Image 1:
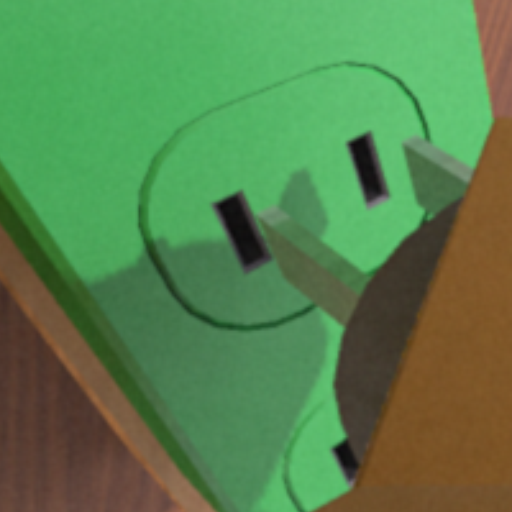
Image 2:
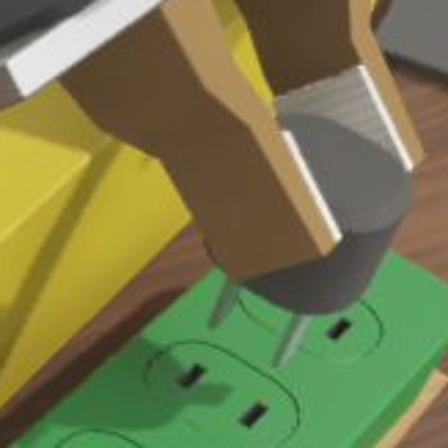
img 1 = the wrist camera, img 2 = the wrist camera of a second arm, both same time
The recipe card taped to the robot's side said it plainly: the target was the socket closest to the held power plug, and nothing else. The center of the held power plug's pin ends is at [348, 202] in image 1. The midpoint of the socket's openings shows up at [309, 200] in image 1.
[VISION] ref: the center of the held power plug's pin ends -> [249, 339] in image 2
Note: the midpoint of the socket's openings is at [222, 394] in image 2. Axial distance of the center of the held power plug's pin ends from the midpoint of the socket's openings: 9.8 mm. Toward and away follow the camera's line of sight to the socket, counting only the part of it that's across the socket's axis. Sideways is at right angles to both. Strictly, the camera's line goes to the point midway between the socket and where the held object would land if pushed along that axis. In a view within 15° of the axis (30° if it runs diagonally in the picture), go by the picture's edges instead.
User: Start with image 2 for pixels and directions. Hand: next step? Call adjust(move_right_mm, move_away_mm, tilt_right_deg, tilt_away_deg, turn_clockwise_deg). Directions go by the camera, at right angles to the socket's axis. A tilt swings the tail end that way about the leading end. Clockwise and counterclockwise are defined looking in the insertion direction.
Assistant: adjust(-0.3, -4.7, 1, 2, 1)
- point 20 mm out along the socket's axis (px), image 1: [449, 295]
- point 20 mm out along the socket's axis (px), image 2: [261, 311]
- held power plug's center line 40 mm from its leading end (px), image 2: [329, 162]
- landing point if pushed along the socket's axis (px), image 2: [230, 379]
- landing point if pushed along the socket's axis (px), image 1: [283, 160]
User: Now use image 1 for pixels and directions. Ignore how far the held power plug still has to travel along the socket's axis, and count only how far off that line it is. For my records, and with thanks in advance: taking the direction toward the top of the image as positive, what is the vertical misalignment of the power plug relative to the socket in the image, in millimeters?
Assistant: +2 mm
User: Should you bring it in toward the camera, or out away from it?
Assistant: Out away from it
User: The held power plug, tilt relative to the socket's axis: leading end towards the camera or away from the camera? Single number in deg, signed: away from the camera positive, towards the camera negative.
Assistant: -2
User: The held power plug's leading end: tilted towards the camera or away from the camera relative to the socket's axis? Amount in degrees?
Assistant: towards, 2°
